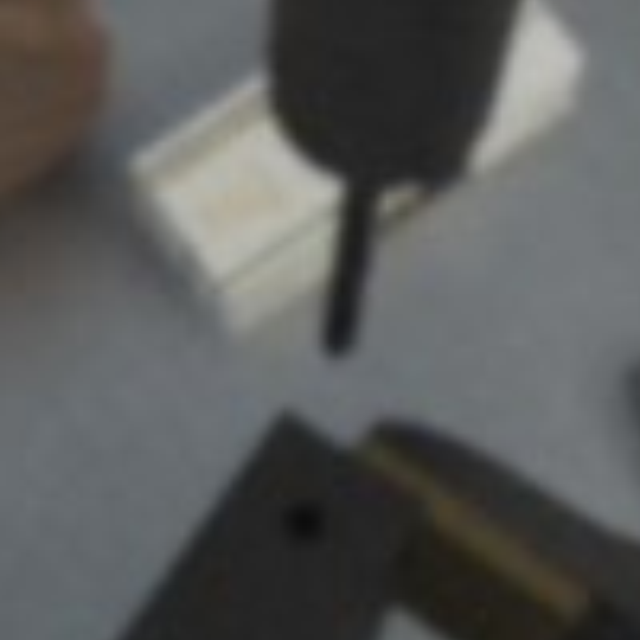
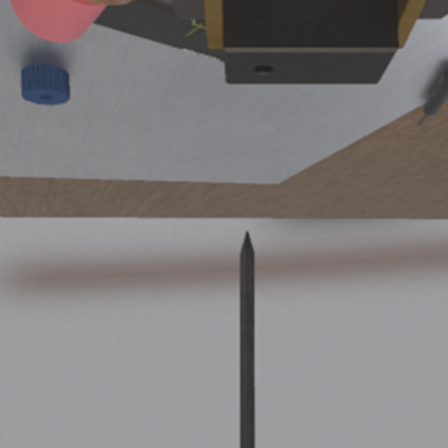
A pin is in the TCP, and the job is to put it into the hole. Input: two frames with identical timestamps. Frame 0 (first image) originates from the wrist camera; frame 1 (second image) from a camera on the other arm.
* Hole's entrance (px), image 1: (304, 519)
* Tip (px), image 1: (334, 358)
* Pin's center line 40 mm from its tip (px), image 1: (389, 32)
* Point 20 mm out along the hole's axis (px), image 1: (325, 419)
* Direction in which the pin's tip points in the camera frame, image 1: [0.02, 0.22, 0.97]
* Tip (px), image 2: (247, 230)
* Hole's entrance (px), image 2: (263, 70)
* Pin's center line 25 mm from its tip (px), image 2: (247, 411)
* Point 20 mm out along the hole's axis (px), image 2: (263, 208)
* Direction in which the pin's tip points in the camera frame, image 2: [0.00, -1.00, 0.08]
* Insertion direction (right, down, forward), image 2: [0.00, -0.99, 0.10]
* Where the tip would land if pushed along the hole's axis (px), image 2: (247, 73)
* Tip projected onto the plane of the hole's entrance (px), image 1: (308, 480)

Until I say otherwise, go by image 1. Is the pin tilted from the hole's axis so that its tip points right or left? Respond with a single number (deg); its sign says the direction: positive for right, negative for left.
+1

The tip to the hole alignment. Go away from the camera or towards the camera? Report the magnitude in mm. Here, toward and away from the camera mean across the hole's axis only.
Towards, 2.6 mm

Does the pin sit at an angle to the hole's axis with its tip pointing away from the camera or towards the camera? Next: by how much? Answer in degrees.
0°
